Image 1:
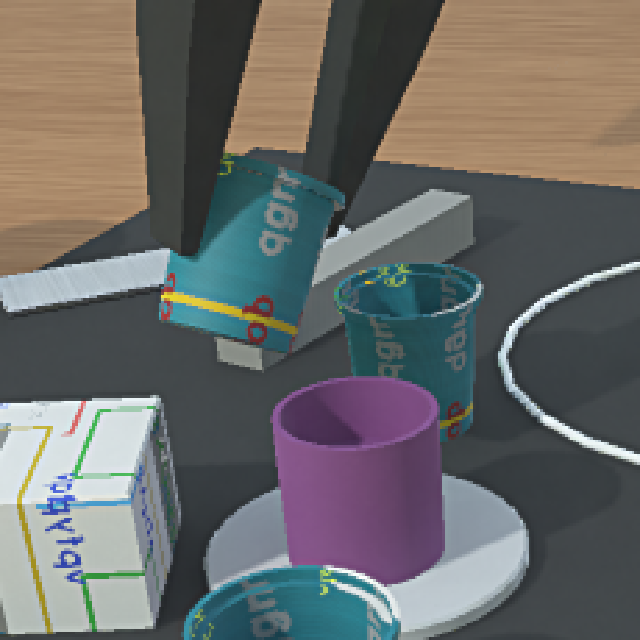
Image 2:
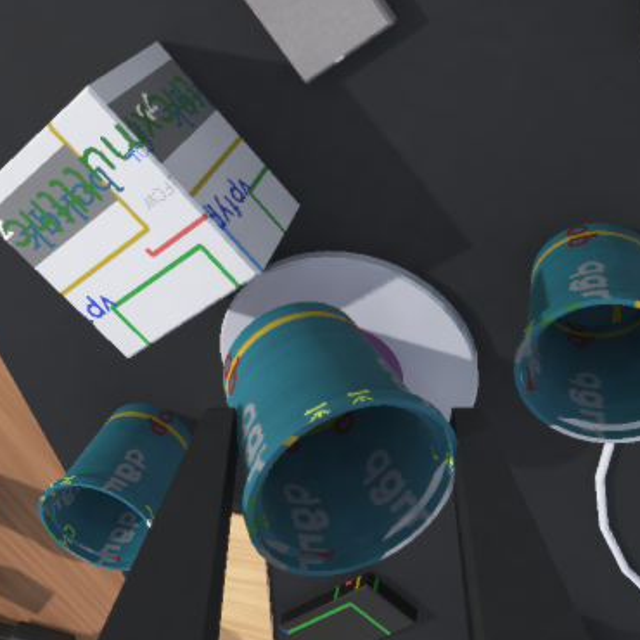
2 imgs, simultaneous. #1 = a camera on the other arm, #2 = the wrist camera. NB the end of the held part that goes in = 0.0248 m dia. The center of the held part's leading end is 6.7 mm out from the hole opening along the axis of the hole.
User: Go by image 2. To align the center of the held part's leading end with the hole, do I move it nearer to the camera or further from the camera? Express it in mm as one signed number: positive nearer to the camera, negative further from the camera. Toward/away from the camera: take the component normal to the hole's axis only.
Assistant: -30.2
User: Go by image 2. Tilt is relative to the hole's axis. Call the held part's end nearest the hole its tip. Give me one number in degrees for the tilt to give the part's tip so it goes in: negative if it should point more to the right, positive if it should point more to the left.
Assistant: -30°
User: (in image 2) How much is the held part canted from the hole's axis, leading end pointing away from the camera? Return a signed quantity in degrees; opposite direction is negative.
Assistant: 13
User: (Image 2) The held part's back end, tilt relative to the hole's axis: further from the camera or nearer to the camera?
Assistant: nearer
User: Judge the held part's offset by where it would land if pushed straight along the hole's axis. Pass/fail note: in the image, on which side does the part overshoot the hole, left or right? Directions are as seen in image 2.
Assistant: Left
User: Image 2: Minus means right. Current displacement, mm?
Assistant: 8.9 mm
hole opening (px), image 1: (354, 411)
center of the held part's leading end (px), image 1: (224, 336)
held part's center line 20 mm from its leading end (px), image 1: (249, 229)
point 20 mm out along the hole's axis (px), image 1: (345, 304)
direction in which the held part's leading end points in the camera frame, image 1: [-0.25, 0.96, 0.12]
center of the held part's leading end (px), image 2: (295, 364)
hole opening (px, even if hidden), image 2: (310, 464)
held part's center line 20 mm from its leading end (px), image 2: (333, 442)
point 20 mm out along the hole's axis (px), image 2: (282, 550)
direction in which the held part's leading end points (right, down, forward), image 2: [-0.34, -0.43, 0.84]
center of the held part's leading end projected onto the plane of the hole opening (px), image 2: (305, 340)
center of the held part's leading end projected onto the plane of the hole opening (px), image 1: (229, 370)
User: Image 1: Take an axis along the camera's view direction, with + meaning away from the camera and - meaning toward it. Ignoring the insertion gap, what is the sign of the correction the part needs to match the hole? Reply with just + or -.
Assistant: -
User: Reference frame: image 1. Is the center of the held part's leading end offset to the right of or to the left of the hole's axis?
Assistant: left
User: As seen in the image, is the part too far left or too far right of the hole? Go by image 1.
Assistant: Too far left
